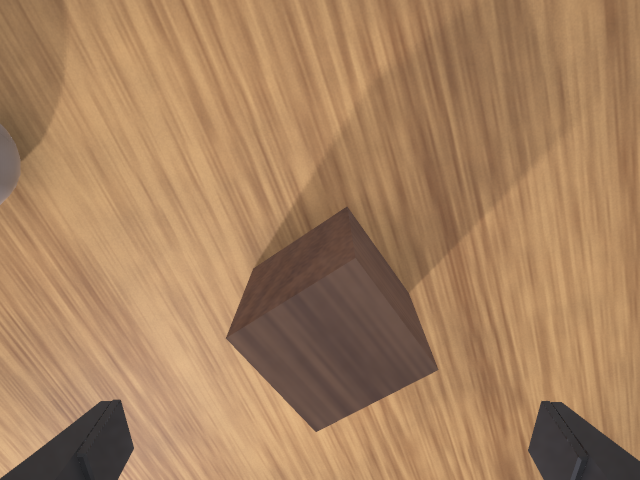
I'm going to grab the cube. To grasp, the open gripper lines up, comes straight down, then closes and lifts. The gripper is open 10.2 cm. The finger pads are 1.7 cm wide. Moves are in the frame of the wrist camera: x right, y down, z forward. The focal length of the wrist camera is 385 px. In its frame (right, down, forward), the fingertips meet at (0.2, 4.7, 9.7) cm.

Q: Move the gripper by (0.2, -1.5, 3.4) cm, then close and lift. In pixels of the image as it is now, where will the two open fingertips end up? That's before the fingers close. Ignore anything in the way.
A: (183, 331) and (481, 331)

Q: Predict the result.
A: It's held firmly, and lifts cleanly.

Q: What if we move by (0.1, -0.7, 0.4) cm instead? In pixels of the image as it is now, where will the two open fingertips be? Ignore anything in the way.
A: (139, 389) and (530, 390)

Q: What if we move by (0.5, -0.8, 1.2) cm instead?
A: (166, 375) and (526, 375)

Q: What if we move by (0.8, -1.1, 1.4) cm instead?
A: (178, 363) and (532, 364)

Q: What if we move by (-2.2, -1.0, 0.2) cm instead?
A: (47, 379) and (441, 380)

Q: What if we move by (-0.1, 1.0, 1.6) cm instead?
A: (152, 431) and (499, 433)

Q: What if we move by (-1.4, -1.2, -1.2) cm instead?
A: (39, 396) and (498, 398)

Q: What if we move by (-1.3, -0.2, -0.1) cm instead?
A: (75, 419) and (485, 420)
